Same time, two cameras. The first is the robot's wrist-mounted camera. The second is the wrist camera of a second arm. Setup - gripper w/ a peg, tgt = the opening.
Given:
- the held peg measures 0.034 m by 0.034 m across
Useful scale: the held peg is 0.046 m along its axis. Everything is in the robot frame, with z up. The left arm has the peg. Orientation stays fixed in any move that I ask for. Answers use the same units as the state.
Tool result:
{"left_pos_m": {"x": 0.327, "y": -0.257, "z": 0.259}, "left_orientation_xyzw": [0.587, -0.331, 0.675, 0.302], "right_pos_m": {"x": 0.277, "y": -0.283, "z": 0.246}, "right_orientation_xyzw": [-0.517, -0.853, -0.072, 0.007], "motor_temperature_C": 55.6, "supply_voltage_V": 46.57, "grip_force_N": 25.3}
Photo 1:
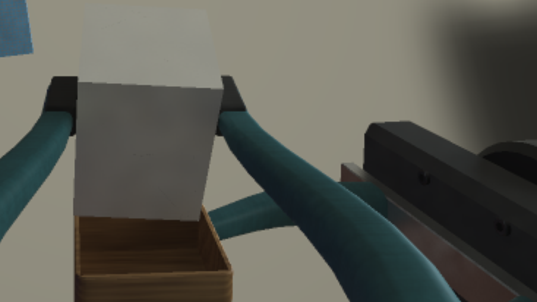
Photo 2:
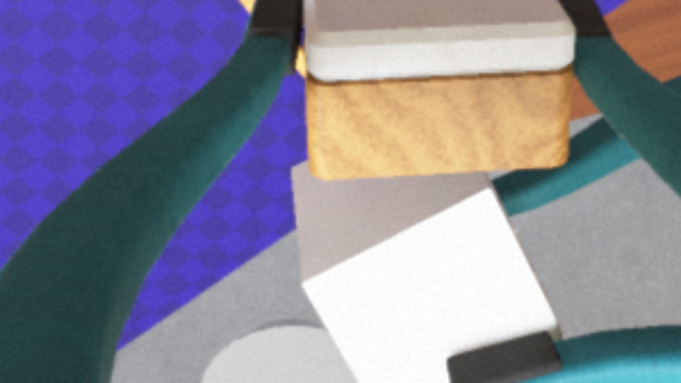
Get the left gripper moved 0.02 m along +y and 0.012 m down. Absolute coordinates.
{"x": 0.327, "y": -0.237, "z": 0.247}
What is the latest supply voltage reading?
46.57 V
